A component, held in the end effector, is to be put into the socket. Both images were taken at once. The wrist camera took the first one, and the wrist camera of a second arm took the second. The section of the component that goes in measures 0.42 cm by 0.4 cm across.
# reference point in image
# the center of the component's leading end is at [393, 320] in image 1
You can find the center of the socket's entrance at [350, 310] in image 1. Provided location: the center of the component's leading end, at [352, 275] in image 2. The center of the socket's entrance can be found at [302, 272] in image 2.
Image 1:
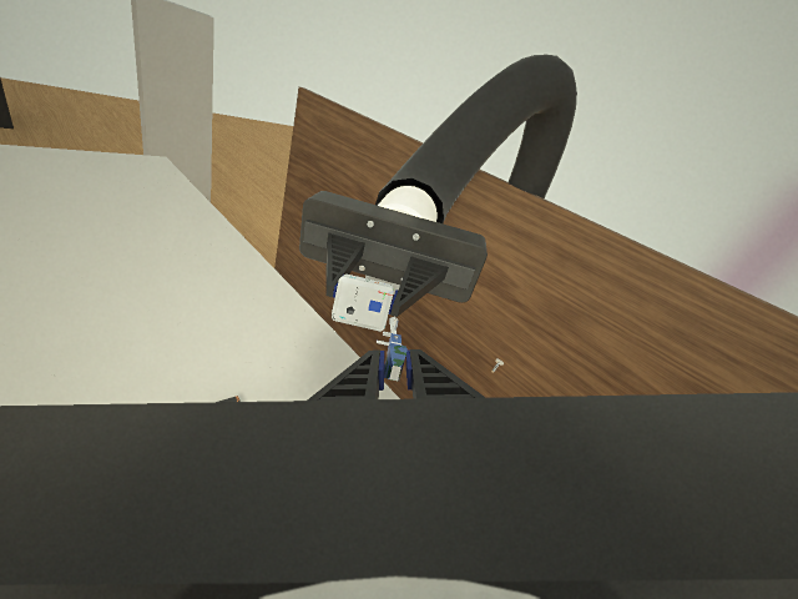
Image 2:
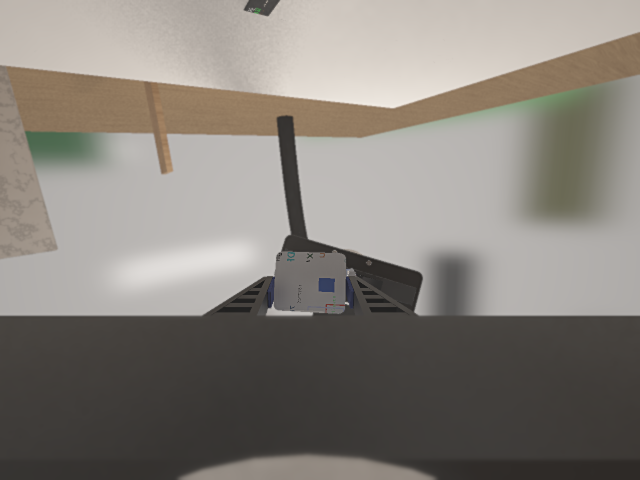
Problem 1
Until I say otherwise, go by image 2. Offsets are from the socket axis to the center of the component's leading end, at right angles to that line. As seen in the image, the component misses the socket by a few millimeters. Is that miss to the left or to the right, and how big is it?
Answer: To the right, 24 mm
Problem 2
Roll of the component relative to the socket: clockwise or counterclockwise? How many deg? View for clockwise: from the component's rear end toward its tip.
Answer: Unclear from this view: probably between 18° clockwise and 10° counterclockwise. I'd look again from closer, or from another side.
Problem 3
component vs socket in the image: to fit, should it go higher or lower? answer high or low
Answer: high
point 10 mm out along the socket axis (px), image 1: [348, 314]
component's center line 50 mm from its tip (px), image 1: [394, 349]
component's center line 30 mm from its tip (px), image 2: [350, 276]
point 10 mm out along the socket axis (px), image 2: [305, 272]
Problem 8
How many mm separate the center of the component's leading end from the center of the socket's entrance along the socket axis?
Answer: Unclear at this size: probably 0 to 6 mm. A closer look would help.
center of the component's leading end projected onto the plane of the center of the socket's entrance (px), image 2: [352, 274]
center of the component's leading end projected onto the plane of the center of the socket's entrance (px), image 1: [393, 319]
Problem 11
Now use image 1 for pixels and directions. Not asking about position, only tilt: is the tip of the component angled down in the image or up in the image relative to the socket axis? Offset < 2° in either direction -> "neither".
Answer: neither
